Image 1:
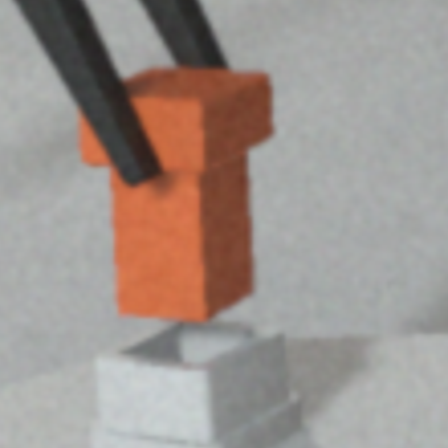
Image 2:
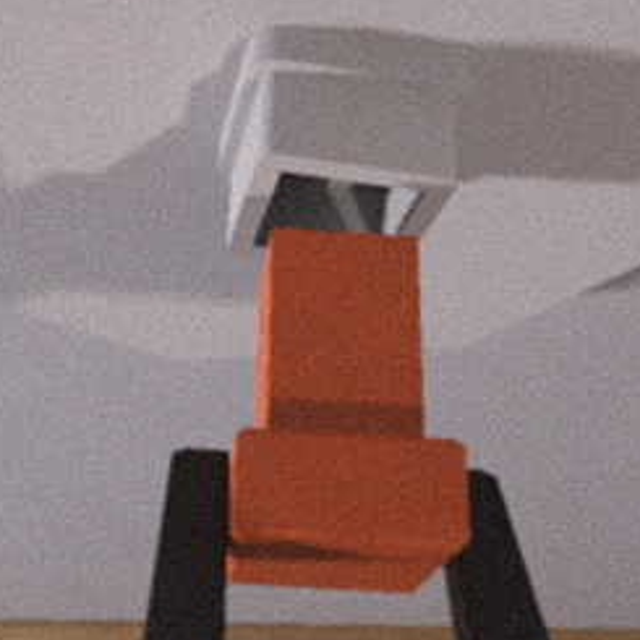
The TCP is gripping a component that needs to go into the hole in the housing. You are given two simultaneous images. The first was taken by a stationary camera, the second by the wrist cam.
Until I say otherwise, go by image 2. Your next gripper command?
Twist the component 7 deg clockwise, as seen from its back end. Then push it straight in.
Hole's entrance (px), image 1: (189, 342)
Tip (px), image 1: (187, 304)
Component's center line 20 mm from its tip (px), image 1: (181, 192)
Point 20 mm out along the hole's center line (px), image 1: (181, 231)
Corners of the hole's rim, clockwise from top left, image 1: (116, 353), (179, 322), (262, 332), (200, 364)
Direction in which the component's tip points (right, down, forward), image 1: [0.05, 1.00, 0.02]
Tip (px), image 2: (334, 265)
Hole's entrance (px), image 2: (334, 220)
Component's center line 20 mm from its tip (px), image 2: (334, 410)
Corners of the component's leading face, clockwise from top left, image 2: (271, 226), (418, 234), (389, 300), (259, 293)
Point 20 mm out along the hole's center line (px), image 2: (331, 358)
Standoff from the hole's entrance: 6.8 mm
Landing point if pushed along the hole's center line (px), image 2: (335, 220)
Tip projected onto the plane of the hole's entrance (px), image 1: (190, 342)
